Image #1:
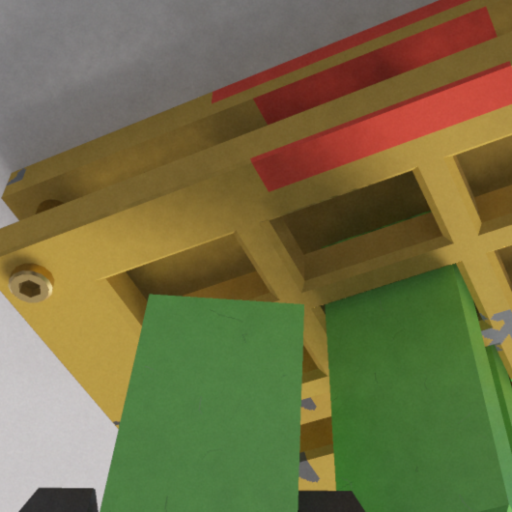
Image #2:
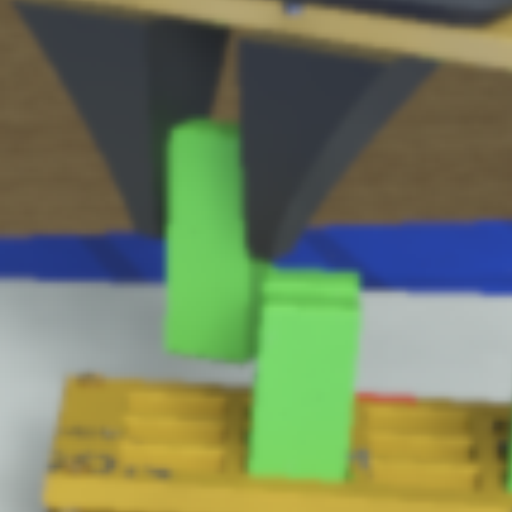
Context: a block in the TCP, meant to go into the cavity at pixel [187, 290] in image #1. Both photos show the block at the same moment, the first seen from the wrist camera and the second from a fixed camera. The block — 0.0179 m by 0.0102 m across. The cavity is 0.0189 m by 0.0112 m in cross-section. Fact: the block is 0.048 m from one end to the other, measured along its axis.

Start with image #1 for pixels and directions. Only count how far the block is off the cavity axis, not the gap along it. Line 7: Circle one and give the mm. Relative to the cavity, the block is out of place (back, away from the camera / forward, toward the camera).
Forward, toward the camera, 5.5 mm

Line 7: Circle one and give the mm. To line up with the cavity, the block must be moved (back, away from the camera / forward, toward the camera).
Back, away from the camera, 5.5 mm

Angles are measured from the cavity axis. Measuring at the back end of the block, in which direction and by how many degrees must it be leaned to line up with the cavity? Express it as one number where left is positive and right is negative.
-3°

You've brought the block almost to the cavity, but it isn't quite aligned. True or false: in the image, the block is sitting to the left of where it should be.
False

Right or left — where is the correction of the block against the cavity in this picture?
Left

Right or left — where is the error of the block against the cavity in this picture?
Right

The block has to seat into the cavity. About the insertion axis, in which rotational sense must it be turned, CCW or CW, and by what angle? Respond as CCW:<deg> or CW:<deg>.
CCW:27
